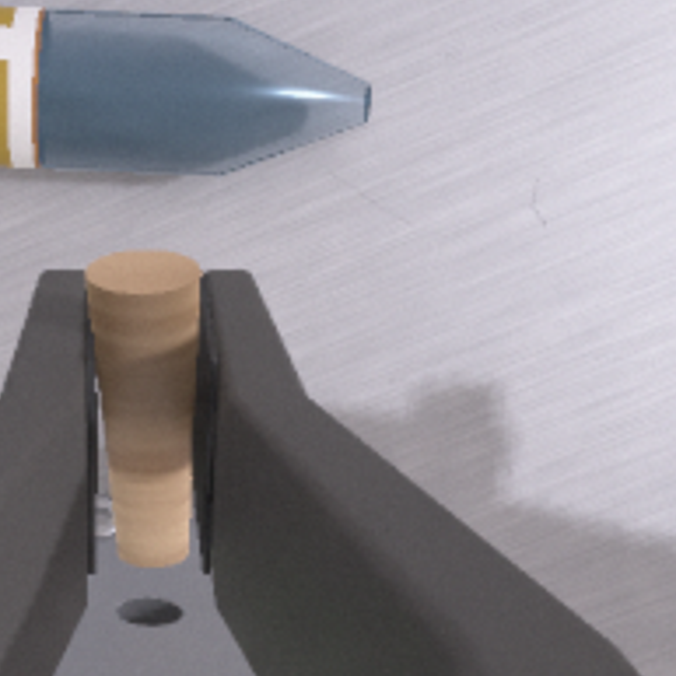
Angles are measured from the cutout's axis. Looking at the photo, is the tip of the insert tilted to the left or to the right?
To the right.
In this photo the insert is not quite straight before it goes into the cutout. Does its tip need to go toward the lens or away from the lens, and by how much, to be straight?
Toward the lens, 10°
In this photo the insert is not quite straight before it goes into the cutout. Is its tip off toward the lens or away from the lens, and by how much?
Away from the lens, 10°
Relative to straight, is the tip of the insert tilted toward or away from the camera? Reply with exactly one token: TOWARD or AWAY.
AWAY
